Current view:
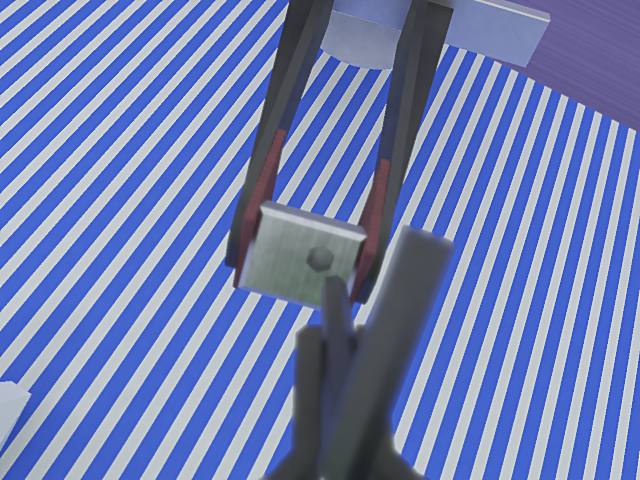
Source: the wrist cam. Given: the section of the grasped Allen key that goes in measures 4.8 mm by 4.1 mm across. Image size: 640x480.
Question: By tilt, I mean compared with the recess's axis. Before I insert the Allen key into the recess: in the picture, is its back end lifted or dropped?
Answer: Dropped
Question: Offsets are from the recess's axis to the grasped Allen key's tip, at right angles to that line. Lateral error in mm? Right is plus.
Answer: 3 mm
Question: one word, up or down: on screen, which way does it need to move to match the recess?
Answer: up
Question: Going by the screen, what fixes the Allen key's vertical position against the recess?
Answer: Bring it higher
